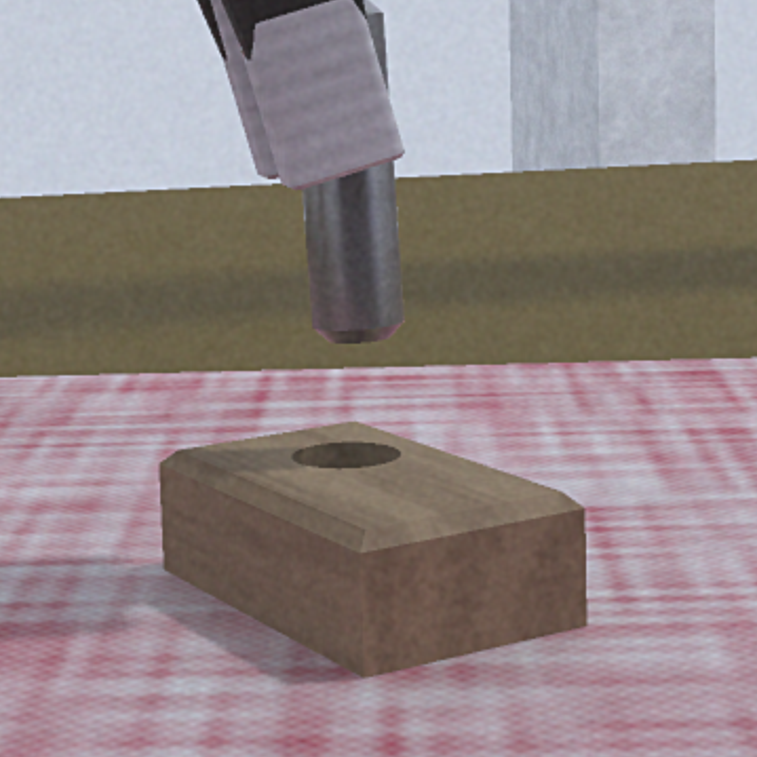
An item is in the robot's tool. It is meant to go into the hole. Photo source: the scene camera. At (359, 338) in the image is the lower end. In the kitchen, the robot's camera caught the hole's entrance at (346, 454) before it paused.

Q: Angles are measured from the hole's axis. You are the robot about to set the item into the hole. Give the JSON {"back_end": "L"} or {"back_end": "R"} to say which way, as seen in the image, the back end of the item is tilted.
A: {"back_end": "L"}
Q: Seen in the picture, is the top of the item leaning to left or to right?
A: left
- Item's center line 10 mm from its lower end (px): (353, 249)
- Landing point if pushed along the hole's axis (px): (362, 453)
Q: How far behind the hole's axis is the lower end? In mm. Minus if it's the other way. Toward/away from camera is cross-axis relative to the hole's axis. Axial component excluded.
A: 0
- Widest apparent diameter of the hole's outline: 110 px
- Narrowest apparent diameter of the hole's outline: 26 px
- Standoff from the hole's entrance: 13 mm
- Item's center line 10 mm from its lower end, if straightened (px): (356, 250)
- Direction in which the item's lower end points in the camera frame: [0.07, 0.99, 0.10]
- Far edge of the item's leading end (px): (359, 333)
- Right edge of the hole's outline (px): (401, 453)
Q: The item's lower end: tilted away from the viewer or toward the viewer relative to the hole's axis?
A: Toward
